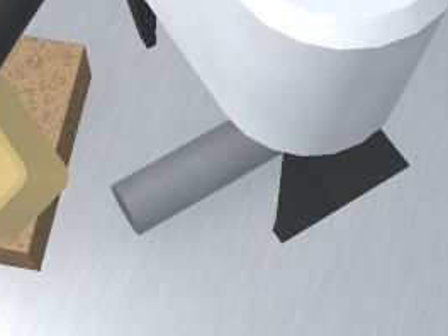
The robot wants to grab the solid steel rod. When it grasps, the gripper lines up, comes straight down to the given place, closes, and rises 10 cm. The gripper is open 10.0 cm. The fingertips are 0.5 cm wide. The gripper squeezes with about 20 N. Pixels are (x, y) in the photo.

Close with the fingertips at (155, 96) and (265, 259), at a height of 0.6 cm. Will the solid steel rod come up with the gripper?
Yes.
